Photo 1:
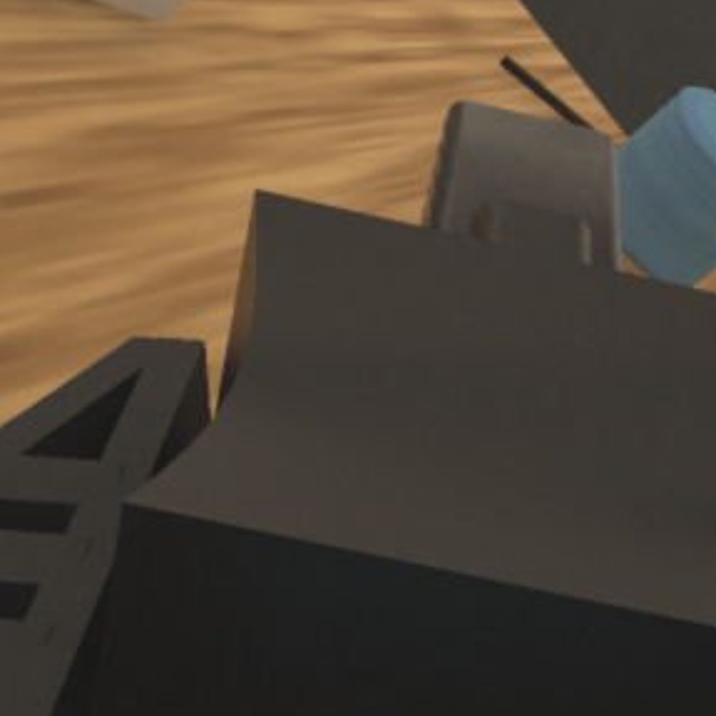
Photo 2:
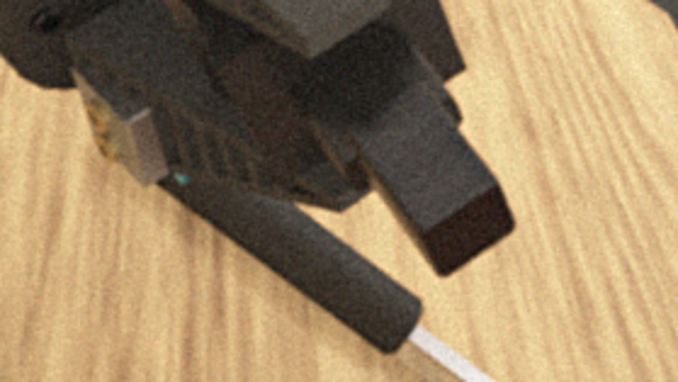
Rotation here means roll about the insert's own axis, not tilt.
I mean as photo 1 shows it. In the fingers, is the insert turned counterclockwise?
no
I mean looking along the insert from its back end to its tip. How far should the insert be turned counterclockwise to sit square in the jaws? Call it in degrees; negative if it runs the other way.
9
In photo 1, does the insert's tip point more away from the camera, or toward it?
away
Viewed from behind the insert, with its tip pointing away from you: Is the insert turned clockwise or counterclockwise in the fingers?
clockwise
